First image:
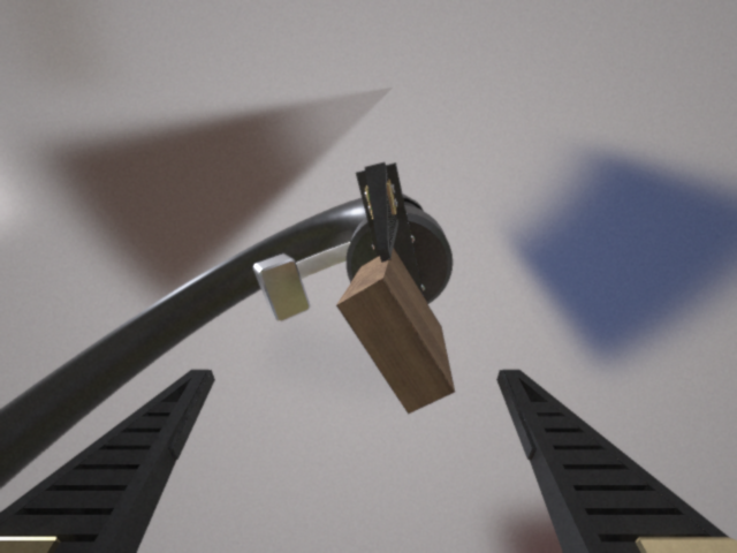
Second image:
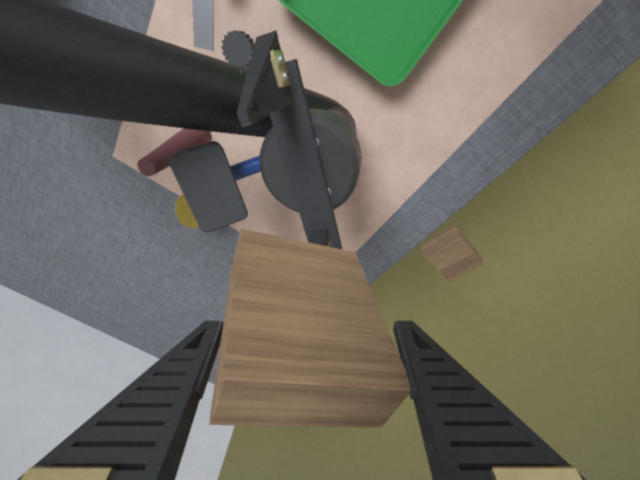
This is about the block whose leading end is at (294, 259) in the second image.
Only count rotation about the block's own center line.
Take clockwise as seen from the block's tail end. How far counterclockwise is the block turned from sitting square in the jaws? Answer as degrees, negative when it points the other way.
-20
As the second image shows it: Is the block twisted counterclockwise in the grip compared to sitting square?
no
